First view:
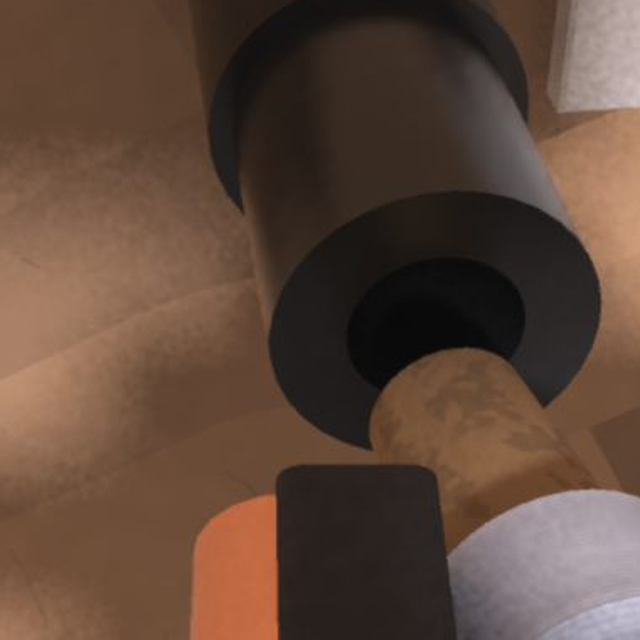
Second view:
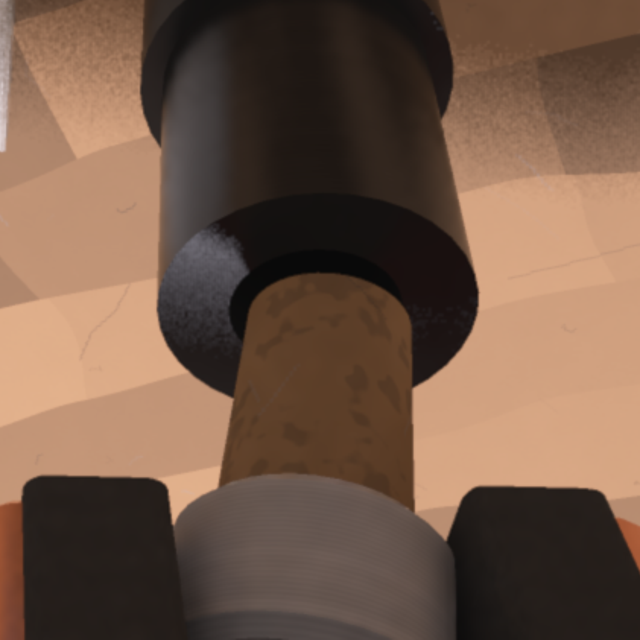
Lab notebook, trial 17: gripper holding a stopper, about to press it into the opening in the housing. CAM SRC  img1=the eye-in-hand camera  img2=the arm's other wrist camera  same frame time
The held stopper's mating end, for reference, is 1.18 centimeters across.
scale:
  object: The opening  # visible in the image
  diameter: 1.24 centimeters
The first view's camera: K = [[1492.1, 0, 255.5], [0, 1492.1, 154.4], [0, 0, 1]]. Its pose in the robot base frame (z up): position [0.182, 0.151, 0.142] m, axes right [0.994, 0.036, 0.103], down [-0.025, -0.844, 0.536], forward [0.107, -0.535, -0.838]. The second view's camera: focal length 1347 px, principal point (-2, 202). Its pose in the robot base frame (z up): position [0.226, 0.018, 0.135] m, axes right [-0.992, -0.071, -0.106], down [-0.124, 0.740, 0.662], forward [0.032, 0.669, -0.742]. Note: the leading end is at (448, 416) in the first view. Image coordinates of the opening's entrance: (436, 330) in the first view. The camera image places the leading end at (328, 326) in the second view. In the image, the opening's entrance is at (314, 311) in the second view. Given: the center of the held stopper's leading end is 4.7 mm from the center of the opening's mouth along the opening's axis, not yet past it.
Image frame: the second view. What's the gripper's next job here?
Tilt the stopper's tail end 8° right and 3° toward the camera, pivoting on its leading end. Shift the stopper 0.8 mm left and 3.4 mm away from the camera. Then guide it straight in.
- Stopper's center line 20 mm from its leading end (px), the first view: (568, 635)
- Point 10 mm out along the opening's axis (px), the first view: (469, 432)
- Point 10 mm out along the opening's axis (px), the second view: (324, 418)
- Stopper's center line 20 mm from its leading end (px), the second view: (307, 589)
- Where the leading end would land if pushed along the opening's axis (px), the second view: (323, 277)
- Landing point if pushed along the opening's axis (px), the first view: (433, 369)
